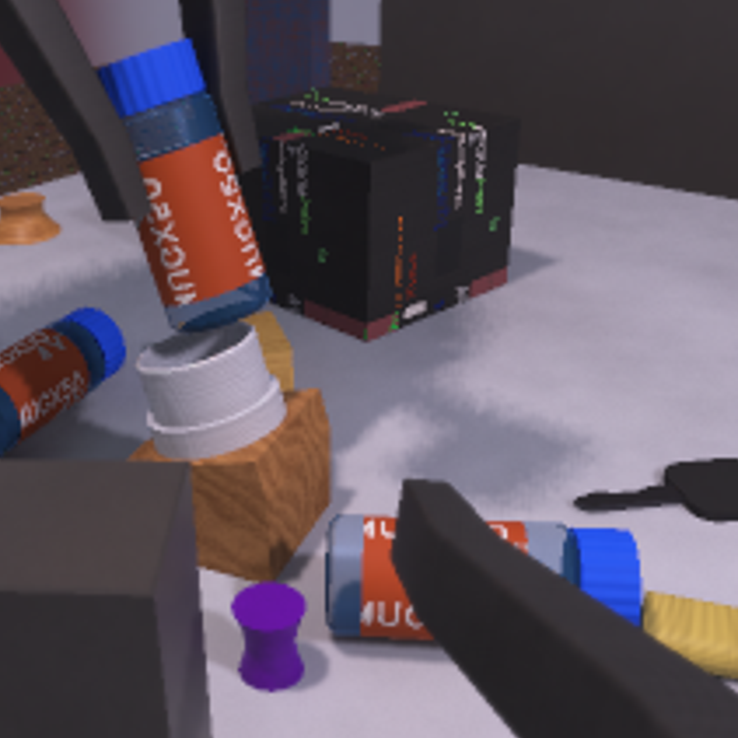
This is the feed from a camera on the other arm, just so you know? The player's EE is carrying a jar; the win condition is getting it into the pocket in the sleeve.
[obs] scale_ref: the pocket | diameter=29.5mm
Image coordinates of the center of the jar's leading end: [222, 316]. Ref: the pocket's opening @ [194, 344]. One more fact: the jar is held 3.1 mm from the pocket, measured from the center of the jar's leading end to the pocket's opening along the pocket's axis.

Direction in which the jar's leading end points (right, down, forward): [0.31, 0.90, 0.31]
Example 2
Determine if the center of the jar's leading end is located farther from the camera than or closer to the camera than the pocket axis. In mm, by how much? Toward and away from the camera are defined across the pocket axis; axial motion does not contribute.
Hard to tell from this view: probably between 2.0 mm farther and 16.0 mm farther. I'd look again from closer, or from another side.
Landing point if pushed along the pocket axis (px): [226, 326]
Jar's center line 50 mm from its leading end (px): [160, 126]
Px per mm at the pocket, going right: 3.9
